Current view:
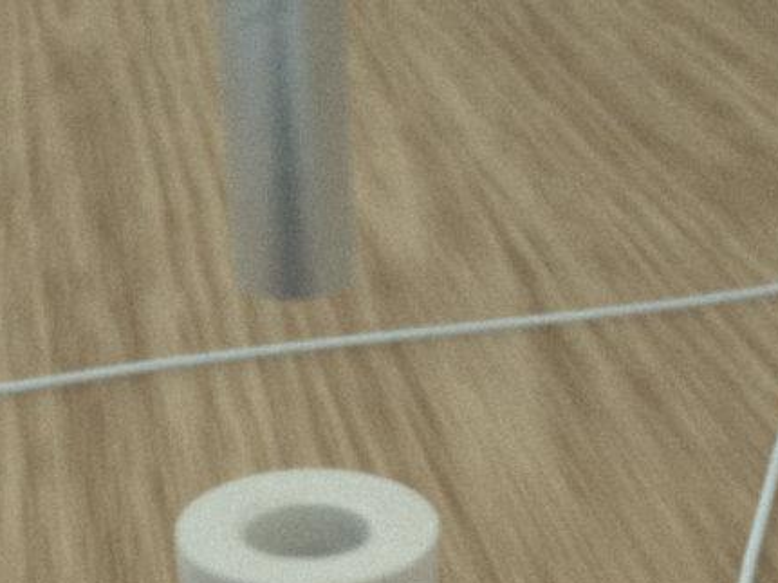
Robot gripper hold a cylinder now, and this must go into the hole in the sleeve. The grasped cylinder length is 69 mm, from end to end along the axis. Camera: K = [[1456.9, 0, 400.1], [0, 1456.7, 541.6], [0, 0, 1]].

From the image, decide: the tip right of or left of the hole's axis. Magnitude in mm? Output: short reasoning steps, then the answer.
Tip at [296, 277], hole at [307, 524]
Gap along the axis ≈ 16.1 mm
Pushed straight in, it lands at [304, 524]
Its miss has a component of 3.1 px left
Scale that way ≈ 15.87 px/mm
Offset = 3.1 / 15.87 = 0.2 mm
So: Left, 0.2 mm
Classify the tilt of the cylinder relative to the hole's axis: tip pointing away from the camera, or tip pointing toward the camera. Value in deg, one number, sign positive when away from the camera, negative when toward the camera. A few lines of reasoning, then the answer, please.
If it were straight, the cylinder would be seen about 73° from end-on
It's seen about 69° from end-on
Its back end leans 73 - 69 = 4° toward the camera, so its tip points away from the camera
So: +4
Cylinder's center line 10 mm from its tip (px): [285, 103]
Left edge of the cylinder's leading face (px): [234, 280]
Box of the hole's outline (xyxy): [243, 496, 371, 554]
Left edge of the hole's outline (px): [243, 526]
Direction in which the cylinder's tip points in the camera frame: [0.02, 0.85, 0.52]
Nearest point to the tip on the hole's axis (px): [299, 277]
